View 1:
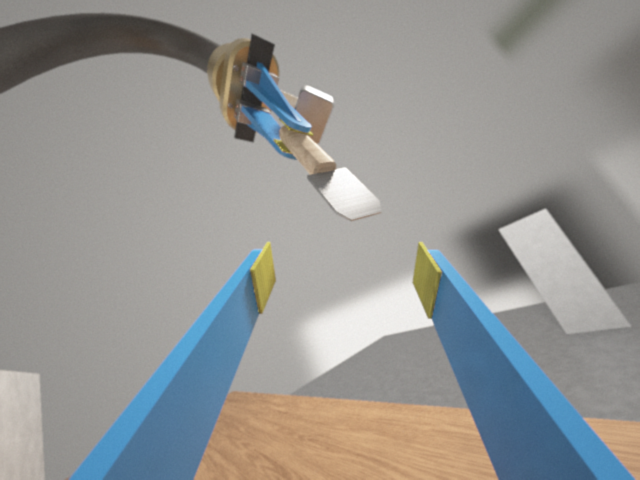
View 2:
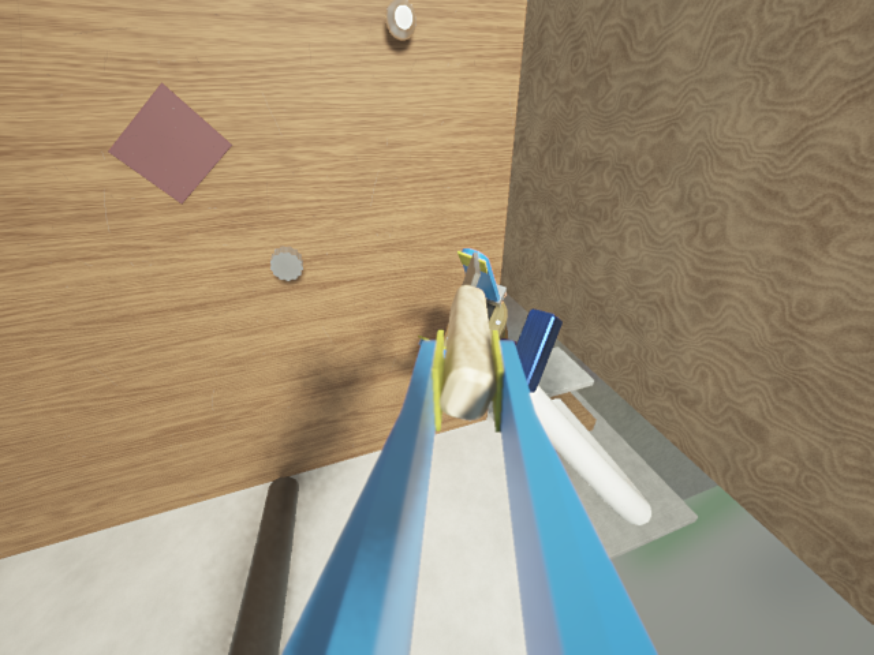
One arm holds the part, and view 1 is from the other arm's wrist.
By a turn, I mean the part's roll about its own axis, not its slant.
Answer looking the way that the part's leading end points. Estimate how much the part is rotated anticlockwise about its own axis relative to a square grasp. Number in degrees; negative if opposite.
-19
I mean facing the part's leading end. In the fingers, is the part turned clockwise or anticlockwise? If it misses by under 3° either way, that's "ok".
anticlockwise
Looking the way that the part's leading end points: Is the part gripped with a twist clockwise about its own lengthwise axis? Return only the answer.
yes
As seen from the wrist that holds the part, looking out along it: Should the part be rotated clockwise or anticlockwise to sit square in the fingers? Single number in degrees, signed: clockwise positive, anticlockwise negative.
-19
